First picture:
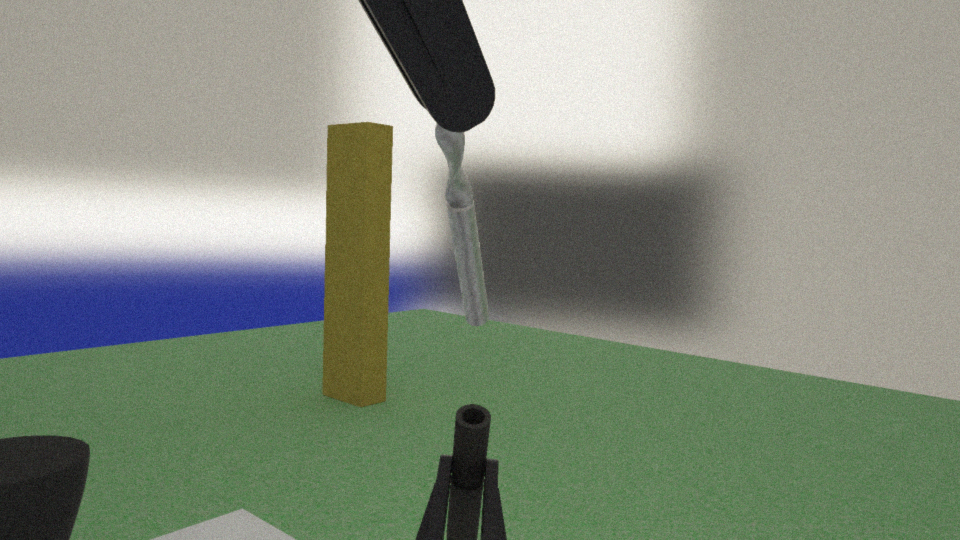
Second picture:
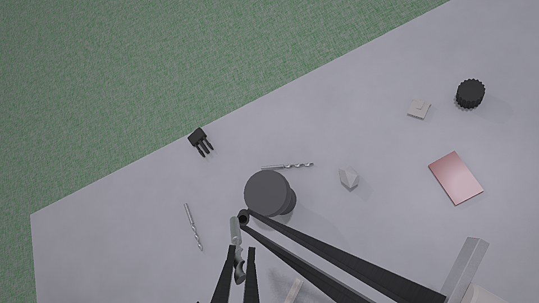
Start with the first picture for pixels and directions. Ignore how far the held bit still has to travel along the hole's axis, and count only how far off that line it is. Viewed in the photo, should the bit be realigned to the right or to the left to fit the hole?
Right
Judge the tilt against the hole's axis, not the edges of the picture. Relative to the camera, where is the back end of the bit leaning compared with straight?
Toward the camera
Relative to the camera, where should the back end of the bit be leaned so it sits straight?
Away from the camera
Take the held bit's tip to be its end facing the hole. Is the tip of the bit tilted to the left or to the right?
The tip is tilted to the right.
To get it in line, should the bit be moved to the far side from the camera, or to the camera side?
To the camera side, 4.1 mm.
